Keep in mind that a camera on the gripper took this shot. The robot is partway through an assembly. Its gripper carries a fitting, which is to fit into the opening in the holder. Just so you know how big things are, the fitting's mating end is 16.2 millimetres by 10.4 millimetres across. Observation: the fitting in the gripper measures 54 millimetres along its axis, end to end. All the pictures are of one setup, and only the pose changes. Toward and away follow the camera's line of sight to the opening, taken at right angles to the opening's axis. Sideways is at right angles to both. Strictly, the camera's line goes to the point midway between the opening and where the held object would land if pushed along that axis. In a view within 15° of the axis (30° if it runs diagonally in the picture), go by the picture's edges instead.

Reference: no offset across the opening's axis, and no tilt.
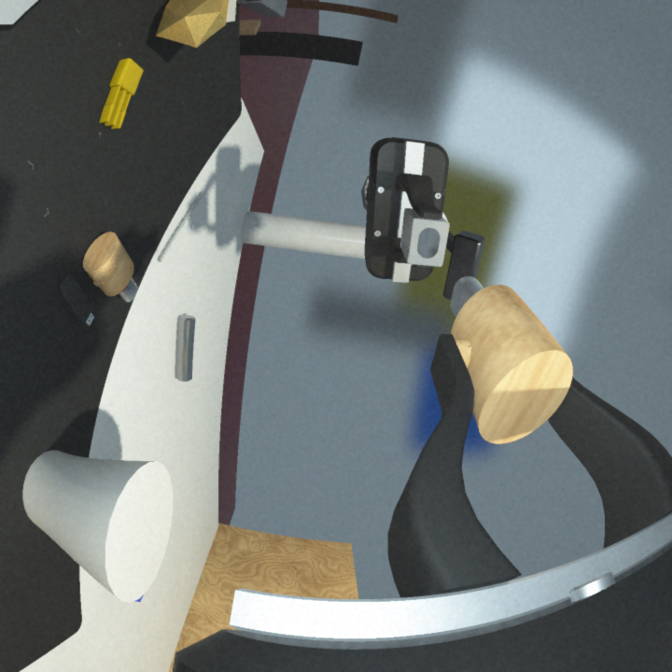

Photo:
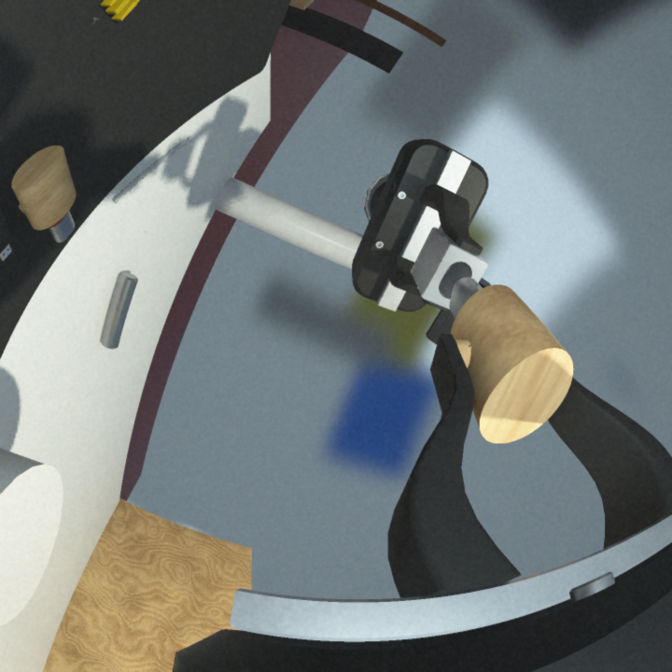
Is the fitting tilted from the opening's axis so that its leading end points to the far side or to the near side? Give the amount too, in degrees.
0°

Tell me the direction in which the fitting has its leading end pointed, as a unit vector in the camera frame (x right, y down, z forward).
[0.03, -0.57, 0.82]

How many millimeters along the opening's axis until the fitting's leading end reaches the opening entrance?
15.7 mm

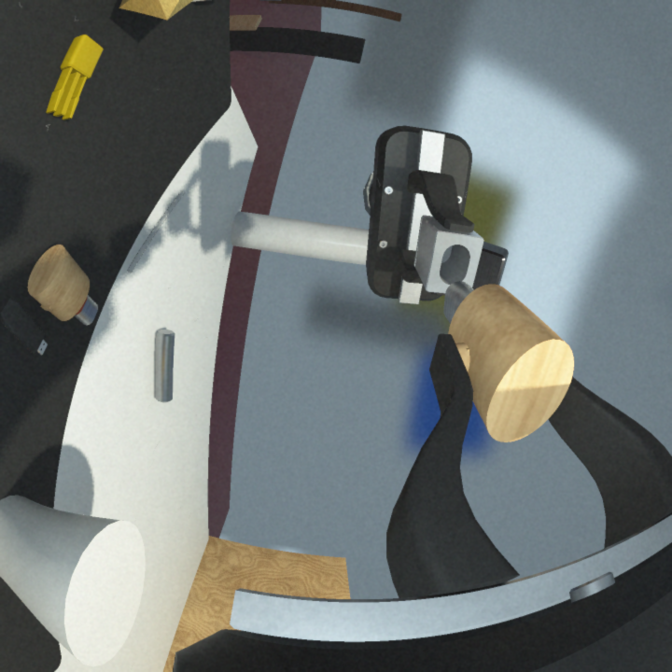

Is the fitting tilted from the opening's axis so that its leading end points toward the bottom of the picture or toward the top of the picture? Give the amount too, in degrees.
Down, 4°

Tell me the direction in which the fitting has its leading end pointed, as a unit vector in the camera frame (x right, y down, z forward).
[-0.03, -0.52, 0.85]

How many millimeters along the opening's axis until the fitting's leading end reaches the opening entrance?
14.7 mm
